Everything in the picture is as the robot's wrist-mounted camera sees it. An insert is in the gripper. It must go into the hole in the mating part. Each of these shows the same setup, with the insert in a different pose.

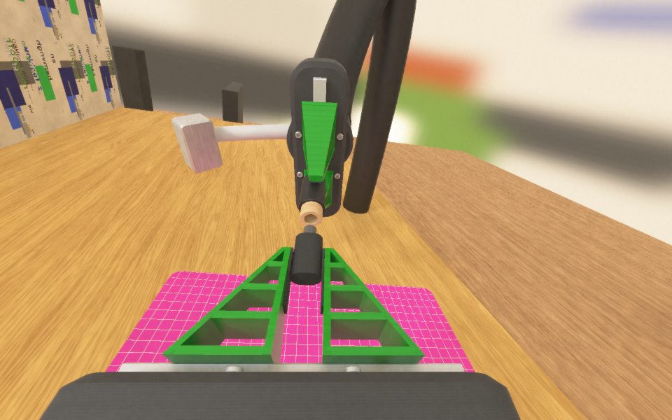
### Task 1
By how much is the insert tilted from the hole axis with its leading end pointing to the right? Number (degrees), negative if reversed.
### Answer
0.0

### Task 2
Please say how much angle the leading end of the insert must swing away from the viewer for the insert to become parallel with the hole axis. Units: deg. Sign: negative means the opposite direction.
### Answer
0.0

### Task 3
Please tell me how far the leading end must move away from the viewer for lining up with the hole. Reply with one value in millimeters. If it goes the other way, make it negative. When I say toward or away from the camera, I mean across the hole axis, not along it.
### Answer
0.0

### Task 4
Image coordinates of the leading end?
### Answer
[310, 229]

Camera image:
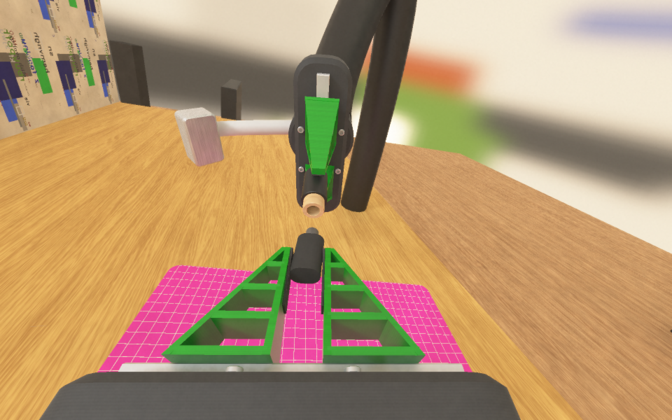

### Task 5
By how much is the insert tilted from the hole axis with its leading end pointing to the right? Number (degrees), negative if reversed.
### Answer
3.6

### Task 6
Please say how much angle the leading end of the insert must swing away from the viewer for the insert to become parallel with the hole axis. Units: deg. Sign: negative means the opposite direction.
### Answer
-7.9

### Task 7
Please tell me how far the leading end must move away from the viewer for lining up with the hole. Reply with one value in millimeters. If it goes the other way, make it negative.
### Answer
-3.3

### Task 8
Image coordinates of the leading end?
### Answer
[312, 232]

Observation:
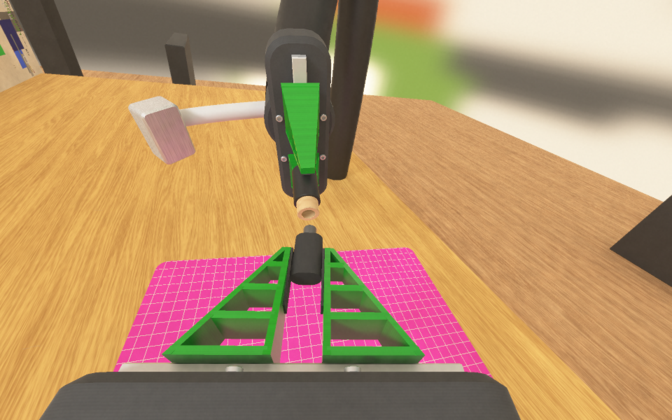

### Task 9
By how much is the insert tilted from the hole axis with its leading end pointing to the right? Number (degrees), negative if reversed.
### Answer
8.0

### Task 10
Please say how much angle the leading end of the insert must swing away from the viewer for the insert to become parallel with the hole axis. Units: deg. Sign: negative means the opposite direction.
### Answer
-9.4

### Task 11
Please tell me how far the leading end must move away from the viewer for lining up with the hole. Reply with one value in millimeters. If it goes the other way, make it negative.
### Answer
-0.1

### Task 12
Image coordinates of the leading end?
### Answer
[310, 229]
